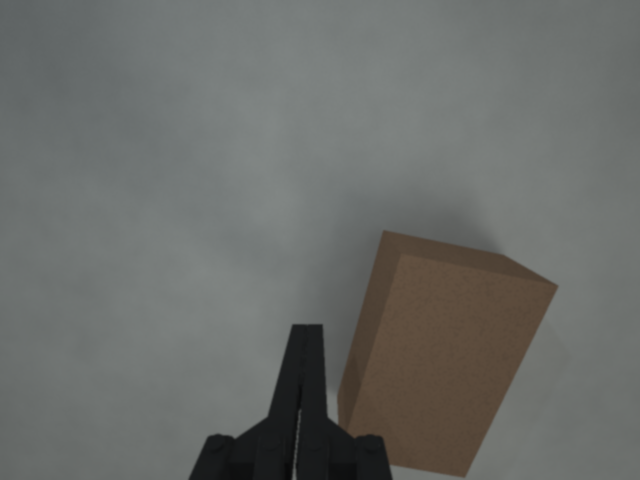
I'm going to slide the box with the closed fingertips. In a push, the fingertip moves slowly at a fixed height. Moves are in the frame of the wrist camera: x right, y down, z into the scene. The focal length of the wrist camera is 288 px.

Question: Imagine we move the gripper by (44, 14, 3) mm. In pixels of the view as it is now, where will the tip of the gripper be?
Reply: (398, 359)

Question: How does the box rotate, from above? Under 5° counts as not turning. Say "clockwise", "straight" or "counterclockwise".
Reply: straight

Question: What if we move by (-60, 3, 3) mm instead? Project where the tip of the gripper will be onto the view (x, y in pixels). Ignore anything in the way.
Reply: (185, 338)

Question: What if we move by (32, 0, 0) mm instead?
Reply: (375, 334)

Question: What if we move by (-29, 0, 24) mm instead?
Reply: (257, 320)
